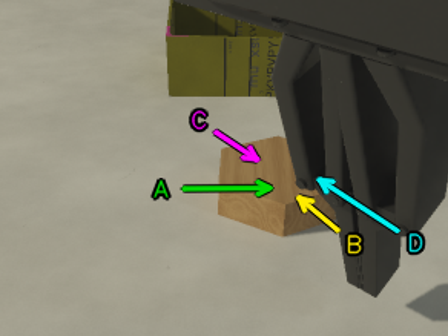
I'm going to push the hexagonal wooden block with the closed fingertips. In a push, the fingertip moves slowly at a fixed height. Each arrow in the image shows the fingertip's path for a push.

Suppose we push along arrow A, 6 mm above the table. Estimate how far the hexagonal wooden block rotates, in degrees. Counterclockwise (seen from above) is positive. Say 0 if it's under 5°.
0
